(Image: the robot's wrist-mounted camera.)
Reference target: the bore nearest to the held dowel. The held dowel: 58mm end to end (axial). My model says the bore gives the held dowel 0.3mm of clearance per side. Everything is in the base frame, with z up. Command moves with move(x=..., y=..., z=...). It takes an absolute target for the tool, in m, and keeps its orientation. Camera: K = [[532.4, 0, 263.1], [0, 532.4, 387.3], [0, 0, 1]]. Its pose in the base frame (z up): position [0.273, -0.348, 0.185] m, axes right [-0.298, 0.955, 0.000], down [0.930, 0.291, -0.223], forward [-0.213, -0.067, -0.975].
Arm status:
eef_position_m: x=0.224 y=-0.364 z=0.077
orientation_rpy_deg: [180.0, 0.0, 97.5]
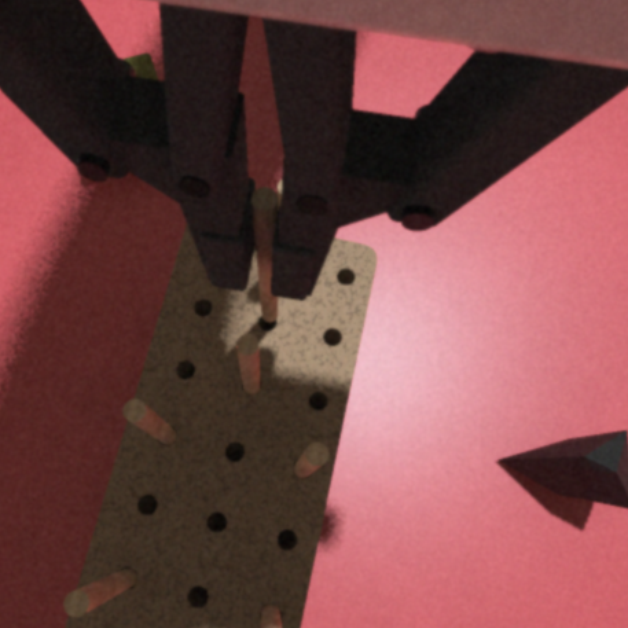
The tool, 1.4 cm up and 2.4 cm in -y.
move(x=0.224, y=-0.388, z=0.091)

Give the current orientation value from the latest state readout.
[180.0, 0.0, 97.5]
